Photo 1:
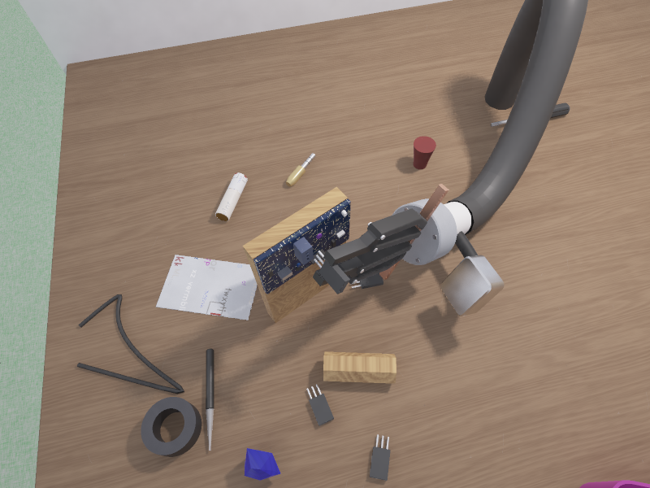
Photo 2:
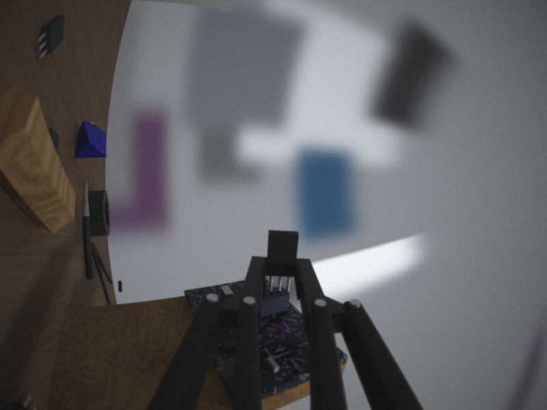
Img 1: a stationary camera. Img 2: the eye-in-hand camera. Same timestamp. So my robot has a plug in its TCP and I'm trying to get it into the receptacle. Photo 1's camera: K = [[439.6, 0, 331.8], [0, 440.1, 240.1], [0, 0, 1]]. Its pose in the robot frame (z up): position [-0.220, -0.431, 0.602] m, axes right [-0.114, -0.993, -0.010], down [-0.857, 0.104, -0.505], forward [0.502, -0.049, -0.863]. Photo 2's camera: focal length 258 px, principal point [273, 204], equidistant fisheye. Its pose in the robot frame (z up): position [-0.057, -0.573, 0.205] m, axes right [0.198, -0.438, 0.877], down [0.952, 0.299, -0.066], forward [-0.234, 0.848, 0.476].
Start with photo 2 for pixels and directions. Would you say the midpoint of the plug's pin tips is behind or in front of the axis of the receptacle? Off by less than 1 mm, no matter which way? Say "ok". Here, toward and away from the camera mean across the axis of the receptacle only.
In front

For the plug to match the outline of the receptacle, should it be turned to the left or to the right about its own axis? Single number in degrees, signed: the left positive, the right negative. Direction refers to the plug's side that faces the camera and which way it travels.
-29

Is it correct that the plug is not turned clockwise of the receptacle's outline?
No

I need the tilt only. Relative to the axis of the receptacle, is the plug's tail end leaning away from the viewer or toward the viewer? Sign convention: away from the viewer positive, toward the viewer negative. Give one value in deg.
0

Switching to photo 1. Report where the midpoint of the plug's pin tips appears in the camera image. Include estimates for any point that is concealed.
[316, 255]

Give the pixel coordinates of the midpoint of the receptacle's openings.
[307, 256]

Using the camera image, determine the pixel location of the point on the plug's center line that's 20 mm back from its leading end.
[331, 272]

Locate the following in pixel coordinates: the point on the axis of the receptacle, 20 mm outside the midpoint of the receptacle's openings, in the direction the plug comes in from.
[321, 272]

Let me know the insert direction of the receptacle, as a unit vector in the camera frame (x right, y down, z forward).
[-0.61, -0.68, 0.40]

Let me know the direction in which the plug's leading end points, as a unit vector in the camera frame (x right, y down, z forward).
[-0.61, -0.68, 0.40]

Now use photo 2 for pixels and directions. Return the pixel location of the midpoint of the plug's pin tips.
[279, 290]

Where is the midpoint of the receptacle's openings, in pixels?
[270, 293]

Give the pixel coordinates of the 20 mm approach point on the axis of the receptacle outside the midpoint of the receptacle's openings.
[272, 265]

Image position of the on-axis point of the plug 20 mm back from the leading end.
[281, 260]

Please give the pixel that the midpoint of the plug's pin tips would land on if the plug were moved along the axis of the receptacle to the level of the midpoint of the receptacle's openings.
[278, 297]

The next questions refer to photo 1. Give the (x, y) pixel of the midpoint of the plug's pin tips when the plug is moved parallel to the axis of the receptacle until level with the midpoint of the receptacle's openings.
[313, 251]

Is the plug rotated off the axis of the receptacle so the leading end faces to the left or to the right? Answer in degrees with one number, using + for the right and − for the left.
0

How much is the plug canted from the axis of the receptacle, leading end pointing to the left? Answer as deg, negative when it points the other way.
0
